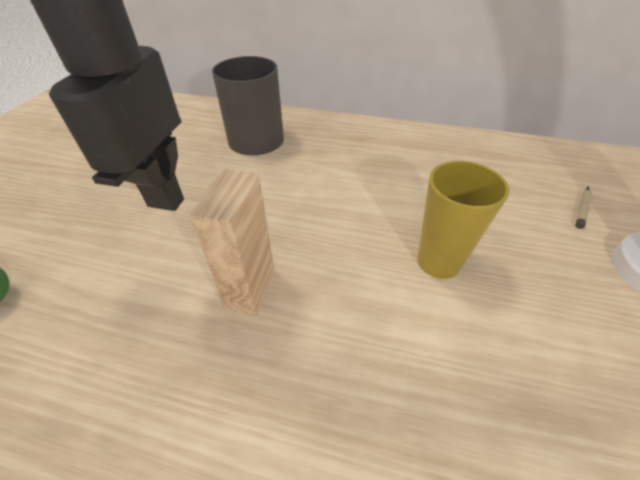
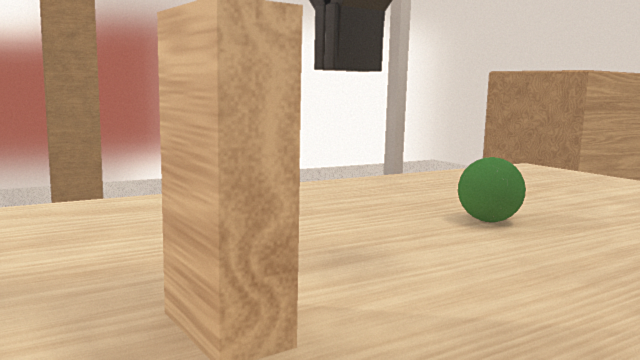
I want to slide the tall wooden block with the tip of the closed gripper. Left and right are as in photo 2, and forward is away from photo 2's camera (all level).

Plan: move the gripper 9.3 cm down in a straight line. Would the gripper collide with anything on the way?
No
